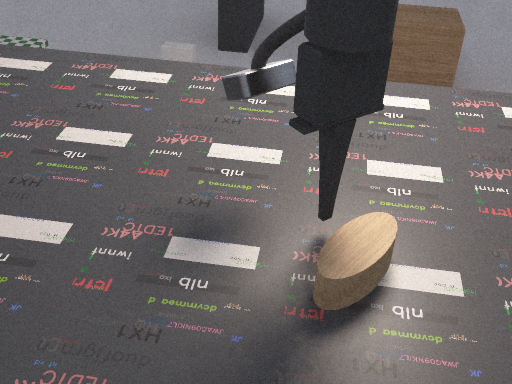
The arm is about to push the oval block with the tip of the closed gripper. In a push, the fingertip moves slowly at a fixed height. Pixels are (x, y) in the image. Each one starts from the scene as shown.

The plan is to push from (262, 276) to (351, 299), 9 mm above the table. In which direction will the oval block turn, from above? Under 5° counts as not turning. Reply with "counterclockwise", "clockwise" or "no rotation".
counterclockwise

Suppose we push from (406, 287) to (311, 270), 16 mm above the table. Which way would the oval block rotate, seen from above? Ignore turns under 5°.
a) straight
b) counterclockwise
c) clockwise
c

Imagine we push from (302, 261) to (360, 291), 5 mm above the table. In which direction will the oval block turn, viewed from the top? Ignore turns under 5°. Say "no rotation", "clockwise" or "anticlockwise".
anticlockwise

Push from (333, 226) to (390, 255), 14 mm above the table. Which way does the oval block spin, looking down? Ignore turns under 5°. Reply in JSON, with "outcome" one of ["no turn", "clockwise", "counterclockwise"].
{"outcome": "clockwise"}

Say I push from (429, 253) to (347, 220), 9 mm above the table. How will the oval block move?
It slides, and turns counterclockwise by about 30° (seen from above).

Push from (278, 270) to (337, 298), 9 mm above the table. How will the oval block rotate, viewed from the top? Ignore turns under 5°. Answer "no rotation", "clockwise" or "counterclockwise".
counterclockwise

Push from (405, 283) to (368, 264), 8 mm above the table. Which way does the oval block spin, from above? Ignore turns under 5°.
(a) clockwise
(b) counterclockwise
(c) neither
b
